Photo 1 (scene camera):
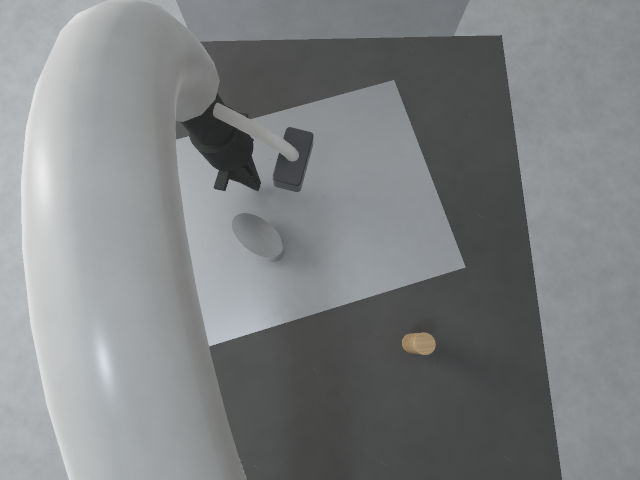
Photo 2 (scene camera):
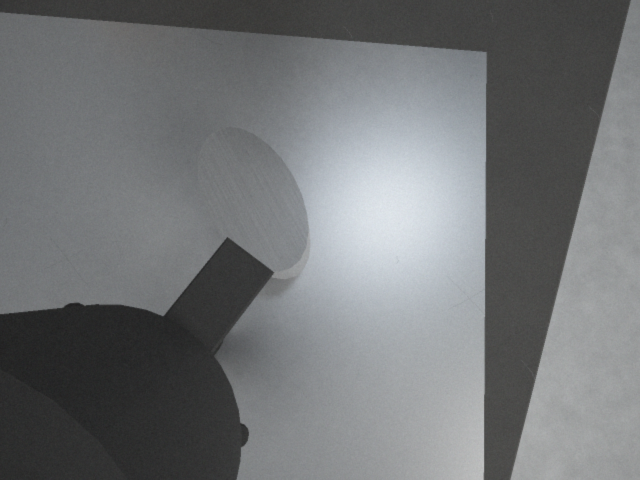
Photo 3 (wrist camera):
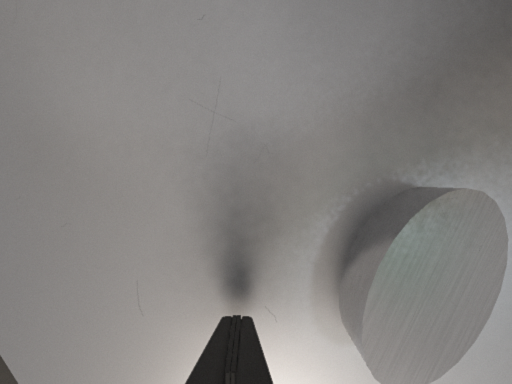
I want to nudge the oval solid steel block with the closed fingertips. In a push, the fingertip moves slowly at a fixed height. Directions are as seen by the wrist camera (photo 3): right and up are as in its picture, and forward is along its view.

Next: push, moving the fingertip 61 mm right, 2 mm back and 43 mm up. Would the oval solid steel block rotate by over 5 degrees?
Yes

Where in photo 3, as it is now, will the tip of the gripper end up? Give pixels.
(372, 228)

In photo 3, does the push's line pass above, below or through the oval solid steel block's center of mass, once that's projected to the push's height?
Above it

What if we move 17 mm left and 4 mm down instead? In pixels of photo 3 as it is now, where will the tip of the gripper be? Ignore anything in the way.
(199, 331)
